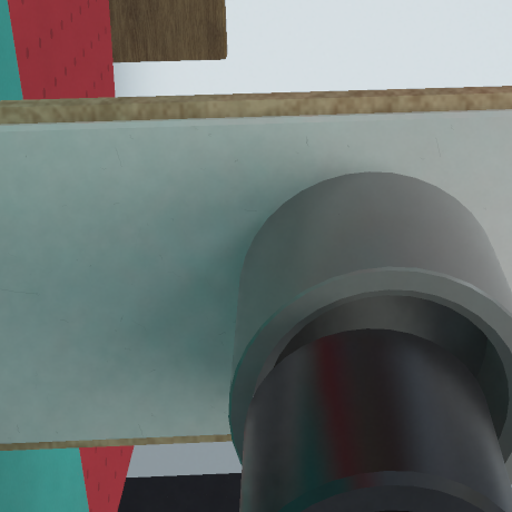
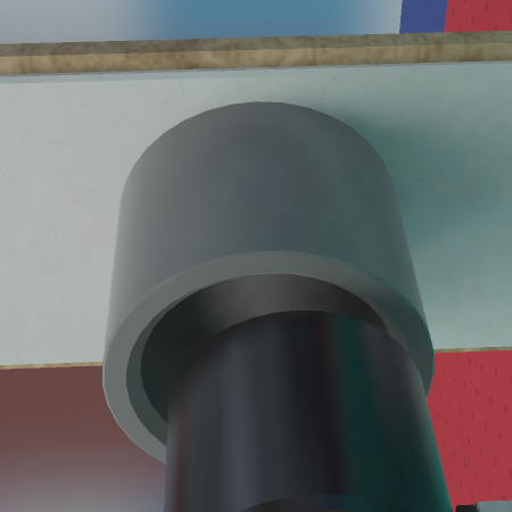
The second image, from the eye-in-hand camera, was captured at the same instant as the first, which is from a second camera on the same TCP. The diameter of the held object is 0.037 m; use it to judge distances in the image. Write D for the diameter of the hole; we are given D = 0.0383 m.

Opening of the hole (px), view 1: (388, 412)
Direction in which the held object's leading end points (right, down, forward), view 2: [-0.05, -0.49, 0.87]
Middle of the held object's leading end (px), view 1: (367, 435)
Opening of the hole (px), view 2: (269, 379)
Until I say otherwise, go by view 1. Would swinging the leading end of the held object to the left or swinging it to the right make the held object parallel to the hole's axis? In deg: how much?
0°
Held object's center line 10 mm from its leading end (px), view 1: (372, 481)
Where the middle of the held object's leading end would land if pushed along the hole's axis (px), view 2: (293, 378)
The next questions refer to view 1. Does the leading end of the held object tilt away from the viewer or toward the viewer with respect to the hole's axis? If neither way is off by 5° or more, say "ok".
ok
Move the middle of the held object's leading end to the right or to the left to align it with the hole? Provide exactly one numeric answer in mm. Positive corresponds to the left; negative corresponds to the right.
-3.7
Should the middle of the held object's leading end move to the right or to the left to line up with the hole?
Right
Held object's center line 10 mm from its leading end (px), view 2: (301, 463)
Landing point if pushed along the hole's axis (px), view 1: (365, 413)
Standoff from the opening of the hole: 5.5 mm
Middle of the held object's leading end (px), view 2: (296, 407)
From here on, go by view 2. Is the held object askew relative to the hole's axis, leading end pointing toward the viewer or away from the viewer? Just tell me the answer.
Away
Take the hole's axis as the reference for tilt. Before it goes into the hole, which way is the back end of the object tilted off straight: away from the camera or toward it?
The back end is tilted 2° toward the camera.
